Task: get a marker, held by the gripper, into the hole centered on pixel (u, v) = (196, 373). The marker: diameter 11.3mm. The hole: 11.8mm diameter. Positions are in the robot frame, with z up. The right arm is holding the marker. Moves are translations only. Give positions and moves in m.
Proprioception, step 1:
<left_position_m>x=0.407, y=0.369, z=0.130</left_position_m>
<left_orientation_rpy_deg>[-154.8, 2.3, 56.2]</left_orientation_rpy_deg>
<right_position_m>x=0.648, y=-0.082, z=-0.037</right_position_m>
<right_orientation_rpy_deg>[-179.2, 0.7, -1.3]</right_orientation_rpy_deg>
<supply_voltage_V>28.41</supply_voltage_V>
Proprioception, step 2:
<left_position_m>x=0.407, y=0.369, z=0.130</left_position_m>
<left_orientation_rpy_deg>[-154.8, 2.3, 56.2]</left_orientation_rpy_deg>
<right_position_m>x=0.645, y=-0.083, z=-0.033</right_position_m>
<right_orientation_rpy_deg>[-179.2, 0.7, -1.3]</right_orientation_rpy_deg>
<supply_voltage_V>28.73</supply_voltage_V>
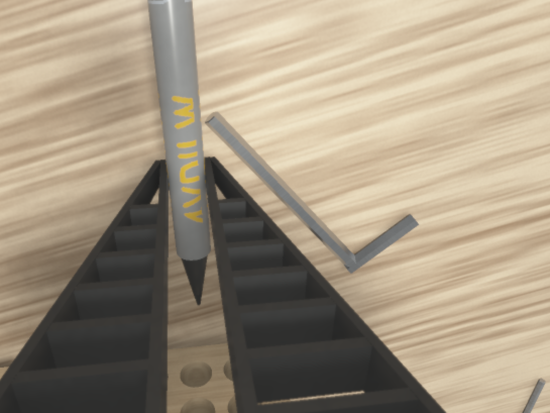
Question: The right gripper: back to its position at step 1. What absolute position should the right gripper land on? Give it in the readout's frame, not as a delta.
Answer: x=0.648, y=-0.082, z=-0.037
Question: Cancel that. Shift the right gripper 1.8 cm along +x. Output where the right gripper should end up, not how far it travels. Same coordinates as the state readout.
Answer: x=0.663, y=-0.083, z=-0.033
